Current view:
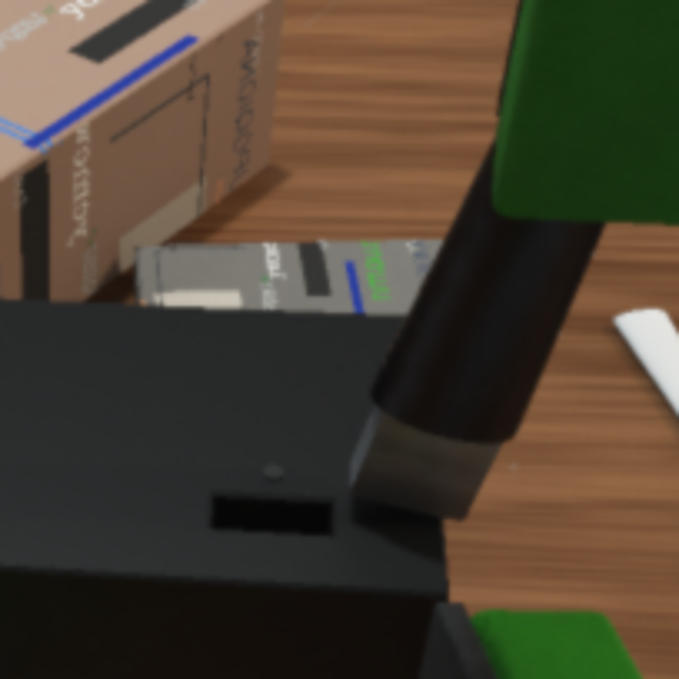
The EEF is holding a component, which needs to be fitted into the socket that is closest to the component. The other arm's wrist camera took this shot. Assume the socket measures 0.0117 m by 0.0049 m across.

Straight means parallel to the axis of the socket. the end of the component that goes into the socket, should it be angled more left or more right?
right
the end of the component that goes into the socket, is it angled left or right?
left
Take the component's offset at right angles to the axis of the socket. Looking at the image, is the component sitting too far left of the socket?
No
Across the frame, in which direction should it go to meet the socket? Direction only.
left
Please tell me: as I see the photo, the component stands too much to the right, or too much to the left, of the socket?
Too much to the right
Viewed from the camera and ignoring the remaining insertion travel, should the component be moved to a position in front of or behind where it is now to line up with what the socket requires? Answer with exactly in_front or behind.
in_front
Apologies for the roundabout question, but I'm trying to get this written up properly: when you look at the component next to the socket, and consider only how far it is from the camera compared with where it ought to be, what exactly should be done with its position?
Move it closer to the camera
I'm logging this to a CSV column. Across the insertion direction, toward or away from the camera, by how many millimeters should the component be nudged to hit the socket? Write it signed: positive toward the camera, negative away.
4
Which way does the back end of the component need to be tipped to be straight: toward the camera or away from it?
The back end needs to be tipped toward the camera.
